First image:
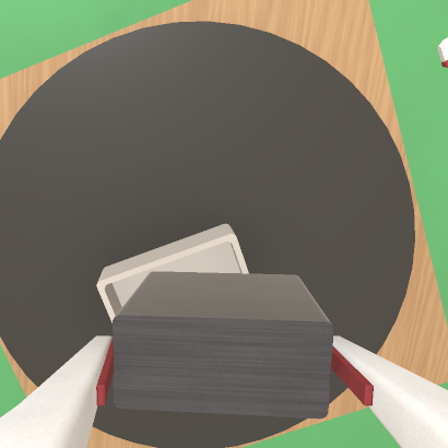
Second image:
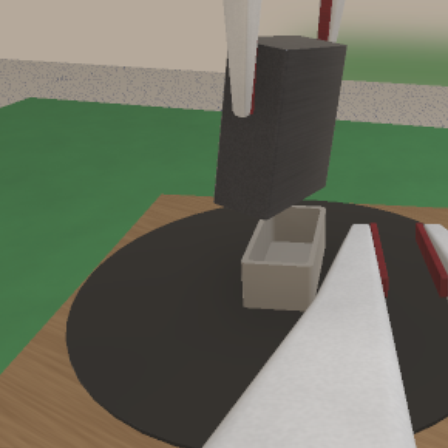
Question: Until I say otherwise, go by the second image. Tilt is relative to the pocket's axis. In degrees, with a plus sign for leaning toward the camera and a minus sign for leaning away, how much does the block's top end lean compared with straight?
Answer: -3°
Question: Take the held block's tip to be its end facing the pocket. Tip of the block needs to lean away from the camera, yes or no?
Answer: Yes
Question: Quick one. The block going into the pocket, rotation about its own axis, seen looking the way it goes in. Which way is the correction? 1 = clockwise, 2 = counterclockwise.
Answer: 2
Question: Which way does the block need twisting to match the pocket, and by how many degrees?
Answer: Counterclockwise, 20°
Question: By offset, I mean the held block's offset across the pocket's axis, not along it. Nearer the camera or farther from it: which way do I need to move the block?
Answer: Farther from it.
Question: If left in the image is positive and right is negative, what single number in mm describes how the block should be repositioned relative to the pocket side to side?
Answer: -6.1 mm
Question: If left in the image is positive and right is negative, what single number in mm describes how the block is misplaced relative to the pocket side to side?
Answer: +6.1 mm
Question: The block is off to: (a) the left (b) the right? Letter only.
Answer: a
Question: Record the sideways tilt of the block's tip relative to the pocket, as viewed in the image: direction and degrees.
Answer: Left, 8°
